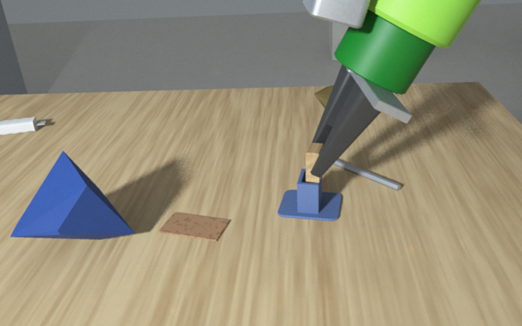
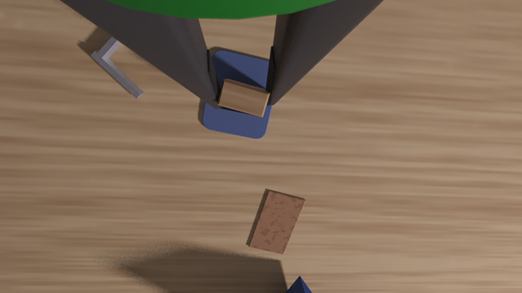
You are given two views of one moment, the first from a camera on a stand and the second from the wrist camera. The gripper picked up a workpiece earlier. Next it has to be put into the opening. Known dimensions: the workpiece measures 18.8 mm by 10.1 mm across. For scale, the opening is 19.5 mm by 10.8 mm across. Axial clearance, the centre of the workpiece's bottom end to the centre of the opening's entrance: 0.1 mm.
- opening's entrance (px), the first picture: (309, 176)
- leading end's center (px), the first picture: (314, 176)
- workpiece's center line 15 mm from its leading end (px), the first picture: (314, 159)
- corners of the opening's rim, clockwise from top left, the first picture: (304, 170), (318, 171), (315, 183), (301, 182)
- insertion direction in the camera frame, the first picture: [0.05, 0.89, 0.46]
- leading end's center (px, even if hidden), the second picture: (244, 94)
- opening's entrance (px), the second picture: (242, 102)
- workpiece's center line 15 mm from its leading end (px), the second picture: (243, 97)
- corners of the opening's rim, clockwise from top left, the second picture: (225, 87), (263, 95), (259, 116), (221, 108)
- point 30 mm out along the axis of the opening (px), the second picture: (241, 110)
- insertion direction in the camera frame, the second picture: [-0.06, -0.29, 0.96]
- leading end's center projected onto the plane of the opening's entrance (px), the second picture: (244, 94)
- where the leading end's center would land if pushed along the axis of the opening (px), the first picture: (314, 176)
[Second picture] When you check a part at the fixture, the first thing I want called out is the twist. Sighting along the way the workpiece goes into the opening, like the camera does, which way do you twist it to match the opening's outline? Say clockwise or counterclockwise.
counterclockwise
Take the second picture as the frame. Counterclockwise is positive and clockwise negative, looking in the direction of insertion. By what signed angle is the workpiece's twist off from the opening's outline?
-3.6°
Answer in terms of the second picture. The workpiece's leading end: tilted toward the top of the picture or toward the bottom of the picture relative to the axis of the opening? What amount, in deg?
0.0 degrees
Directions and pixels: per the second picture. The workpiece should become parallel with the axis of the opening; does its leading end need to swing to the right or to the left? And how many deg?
0.0 degrees
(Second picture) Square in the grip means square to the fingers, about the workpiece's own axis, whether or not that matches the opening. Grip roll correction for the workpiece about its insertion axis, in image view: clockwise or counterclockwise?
counterclockwise
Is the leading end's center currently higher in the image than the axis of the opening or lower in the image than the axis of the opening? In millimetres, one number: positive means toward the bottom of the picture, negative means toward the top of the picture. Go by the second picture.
-4
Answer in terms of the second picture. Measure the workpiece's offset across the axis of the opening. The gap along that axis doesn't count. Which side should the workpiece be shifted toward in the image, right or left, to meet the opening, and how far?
Left, 1 mm
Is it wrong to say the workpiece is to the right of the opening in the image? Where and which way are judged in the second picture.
No
